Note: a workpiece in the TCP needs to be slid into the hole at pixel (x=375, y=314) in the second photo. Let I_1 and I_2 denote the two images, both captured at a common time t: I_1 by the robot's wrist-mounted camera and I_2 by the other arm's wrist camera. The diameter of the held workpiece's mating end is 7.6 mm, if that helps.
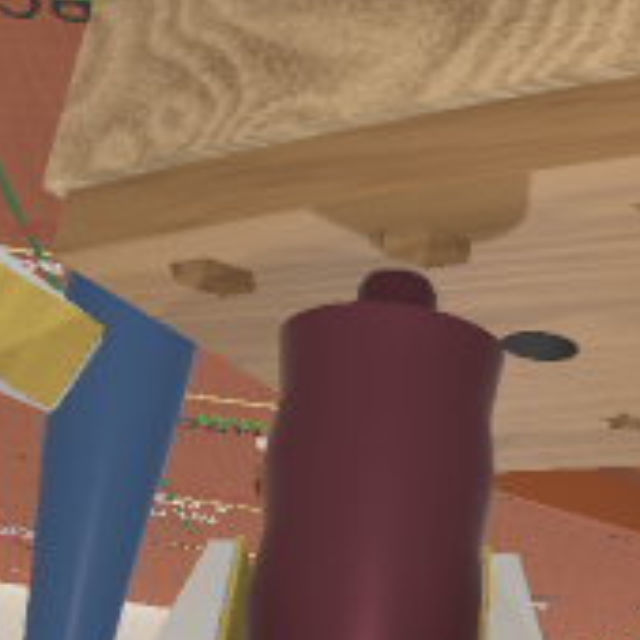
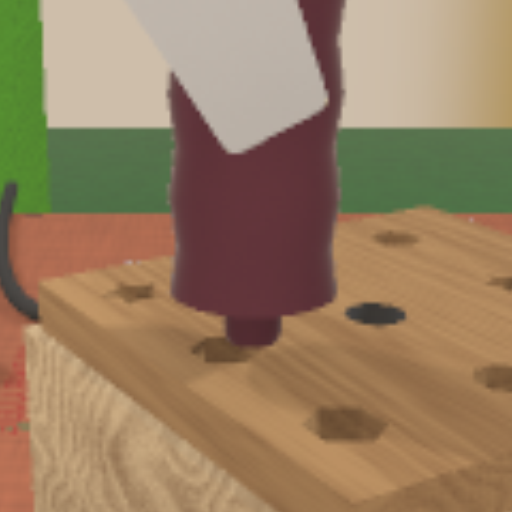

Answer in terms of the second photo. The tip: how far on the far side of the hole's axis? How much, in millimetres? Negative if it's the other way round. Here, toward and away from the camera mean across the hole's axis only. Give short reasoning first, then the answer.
The second photo: tip at (252, 339), hole at (375, 314)
The first photo: tip at (398, 282), hole at (539, 346)
Let g be the gap along the axis, d the offset away from the second photo's camera, and s the offset to the right in the second photo
s ≈ -16.3 mm
In the second photo it looks -4.1 mm out along the axis: 0.93 g + 0.36 d + 0.02 s = -4.1
In the first photo it looks -14.0 mm across the axis (right is positive): 0.99 d - 0.17 s = -14.0
Solving: g = 2.5 mm, d = -16.9 mm
So: -16.9
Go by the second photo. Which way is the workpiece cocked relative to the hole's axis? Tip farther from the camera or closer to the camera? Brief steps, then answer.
If it were straight, the workpiece would be seen about 68° from end-on
It's seen about 70° from end-on
Its tail end leans 70 - 68 = 2° farther from the camera, so its tip points closer to the camera
So: Closer
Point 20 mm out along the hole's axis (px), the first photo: (520, 525)
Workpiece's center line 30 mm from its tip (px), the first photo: (366, 592)
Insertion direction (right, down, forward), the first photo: [0.12, -0.94, 0.30]
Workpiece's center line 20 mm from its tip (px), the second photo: (254, 187)
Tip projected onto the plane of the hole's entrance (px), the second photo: (252, 356)
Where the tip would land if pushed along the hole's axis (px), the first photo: (401, 259)
